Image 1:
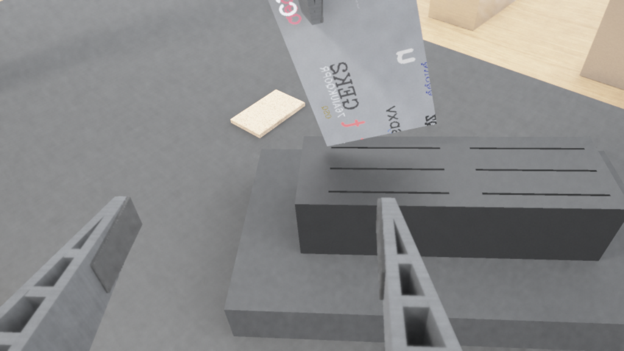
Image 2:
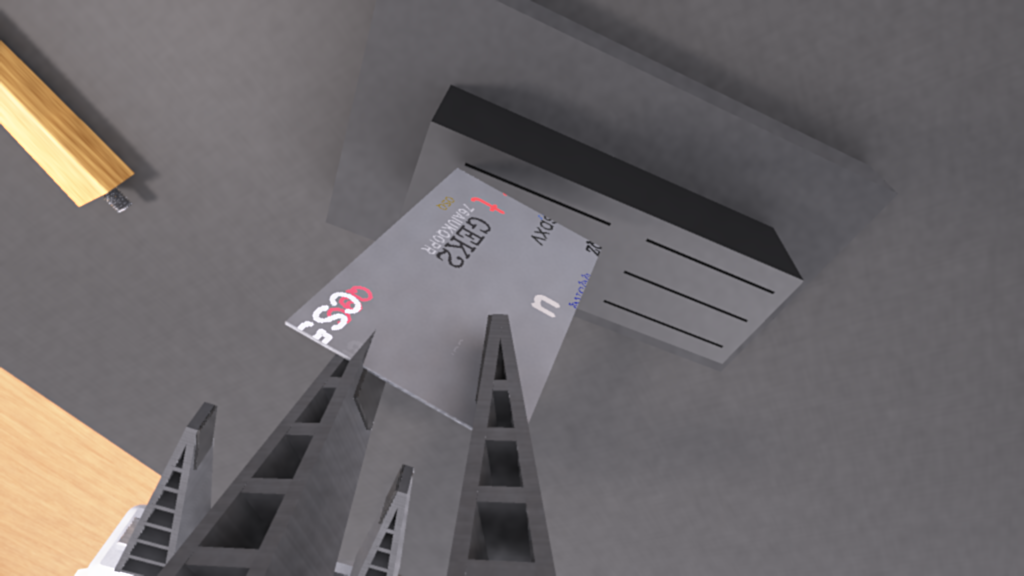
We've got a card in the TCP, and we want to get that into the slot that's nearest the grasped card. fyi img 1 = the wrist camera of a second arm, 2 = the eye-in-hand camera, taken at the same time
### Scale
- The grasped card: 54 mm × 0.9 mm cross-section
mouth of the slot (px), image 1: (385, 147)
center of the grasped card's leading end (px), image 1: (380, 135)
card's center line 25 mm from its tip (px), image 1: (368, 94)
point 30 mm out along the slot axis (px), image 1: (388, 97)
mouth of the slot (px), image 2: (539, 195)
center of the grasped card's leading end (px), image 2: (528, 208)
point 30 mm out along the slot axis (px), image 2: (535, 243)
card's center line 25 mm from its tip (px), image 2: (502, 244)
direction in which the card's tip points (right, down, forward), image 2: [0.33, -0.54, 0.77]
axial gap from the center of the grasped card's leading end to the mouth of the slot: 9.2 mm
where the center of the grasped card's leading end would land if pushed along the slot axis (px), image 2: (530, 194)
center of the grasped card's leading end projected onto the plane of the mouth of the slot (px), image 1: (379, 149)

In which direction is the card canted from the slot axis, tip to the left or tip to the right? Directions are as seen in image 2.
right

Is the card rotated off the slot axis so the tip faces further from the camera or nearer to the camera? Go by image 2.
further

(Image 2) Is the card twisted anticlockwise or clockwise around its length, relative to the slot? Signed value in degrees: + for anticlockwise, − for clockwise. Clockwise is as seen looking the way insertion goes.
1

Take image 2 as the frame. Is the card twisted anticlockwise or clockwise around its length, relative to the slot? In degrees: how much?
1° anticlockwise

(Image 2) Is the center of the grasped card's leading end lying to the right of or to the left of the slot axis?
left

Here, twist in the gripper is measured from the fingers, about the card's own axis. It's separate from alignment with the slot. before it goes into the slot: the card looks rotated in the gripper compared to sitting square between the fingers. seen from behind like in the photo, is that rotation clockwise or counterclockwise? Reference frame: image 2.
clockwise

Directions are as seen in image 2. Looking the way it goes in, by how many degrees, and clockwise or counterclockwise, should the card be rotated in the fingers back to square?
It should be rotated 25° counterclockwise back to square.
